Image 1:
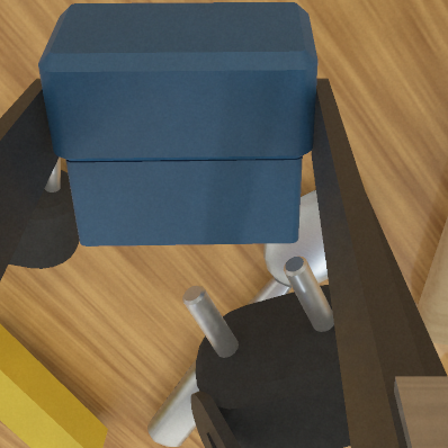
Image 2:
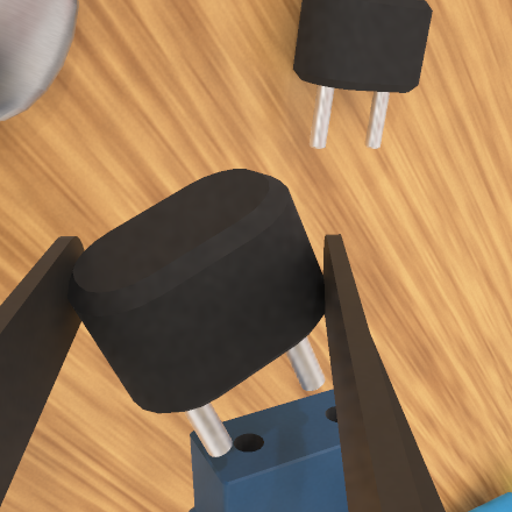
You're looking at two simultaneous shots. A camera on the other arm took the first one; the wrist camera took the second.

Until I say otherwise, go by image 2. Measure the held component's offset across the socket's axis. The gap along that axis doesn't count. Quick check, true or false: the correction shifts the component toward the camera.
False
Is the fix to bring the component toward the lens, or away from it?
Away from the lens, 9.7 mm.
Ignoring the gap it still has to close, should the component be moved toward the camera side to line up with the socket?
No
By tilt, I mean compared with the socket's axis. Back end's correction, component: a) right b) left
a
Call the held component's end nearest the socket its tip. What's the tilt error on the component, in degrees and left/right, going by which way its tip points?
20° right
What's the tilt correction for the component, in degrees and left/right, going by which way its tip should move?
20° left
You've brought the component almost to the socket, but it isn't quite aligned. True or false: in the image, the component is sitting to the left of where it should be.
True
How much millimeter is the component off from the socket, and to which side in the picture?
4.7 mm to the left
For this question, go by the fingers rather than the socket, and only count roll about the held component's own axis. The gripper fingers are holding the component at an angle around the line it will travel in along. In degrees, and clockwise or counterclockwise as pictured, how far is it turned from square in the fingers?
29 degrees, counterclockwise
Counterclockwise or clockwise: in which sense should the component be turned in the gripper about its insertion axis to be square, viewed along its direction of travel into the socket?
Clockwise
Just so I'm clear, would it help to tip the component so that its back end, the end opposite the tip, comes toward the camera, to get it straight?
No
